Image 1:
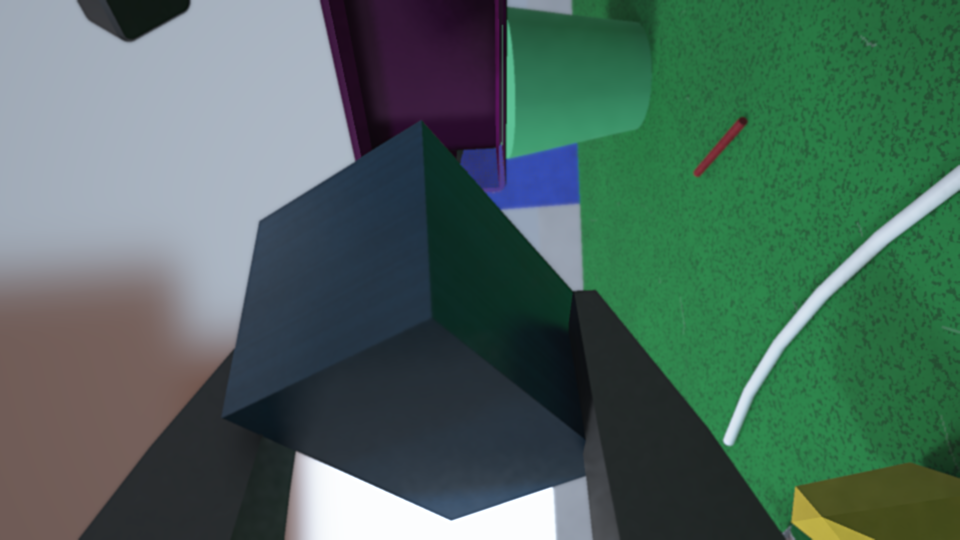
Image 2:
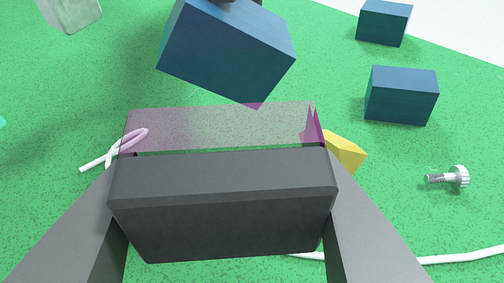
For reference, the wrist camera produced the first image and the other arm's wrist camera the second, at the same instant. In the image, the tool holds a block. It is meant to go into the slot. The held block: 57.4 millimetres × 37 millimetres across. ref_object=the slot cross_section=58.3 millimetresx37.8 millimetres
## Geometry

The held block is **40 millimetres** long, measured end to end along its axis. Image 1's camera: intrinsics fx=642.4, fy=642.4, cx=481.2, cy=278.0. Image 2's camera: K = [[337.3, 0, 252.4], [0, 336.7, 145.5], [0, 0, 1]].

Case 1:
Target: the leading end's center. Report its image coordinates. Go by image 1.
(433, 261)
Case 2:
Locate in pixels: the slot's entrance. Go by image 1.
(424, 104)
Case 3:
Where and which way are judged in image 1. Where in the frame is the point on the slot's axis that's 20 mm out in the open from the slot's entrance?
(423, 154)
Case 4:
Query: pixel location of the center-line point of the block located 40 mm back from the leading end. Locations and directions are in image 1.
(443, 442)
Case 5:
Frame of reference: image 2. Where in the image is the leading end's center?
(226, 64)
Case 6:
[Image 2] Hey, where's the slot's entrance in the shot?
(226, 144)
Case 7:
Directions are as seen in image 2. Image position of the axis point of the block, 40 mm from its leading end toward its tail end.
(225, 23)
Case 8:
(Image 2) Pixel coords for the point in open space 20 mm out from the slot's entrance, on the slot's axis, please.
(225, 108)
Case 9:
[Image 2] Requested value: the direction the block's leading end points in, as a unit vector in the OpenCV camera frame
[0.07, 0.73, -0.68]
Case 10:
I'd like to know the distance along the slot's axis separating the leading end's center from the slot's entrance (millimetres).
53.1 mm
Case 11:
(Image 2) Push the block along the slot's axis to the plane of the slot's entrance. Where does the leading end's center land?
(229, 148)
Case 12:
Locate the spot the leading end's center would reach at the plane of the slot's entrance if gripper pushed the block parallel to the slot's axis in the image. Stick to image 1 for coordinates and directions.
(434, 107)
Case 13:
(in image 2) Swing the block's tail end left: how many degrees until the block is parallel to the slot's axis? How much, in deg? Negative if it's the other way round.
0
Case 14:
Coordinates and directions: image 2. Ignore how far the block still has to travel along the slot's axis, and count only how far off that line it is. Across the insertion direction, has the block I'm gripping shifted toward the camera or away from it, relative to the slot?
It has shifted away from the camera.
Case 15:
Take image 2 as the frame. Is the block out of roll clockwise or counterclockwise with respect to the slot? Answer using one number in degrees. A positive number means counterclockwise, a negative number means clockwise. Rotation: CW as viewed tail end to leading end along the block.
31
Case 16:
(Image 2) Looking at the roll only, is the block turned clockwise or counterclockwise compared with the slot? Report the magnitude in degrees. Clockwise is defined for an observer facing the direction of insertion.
Counterclockwise, 31°
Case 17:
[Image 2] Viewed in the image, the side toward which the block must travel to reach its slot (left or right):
Left
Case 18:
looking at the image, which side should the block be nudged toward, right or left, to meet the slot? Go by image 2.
left
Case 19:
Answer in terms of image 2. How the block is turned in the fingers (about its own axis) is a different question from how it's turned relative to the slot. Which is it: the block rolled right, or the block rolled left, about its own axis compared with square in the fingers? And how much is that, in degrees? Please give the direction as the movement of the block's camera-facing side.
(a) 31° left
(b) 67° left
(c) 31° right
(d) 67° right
c
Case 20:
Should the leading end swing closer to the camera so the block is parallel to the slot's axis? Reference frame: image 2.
No
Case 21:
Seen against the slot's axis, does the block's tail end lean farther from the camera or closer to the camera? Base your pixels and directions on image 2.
Farther
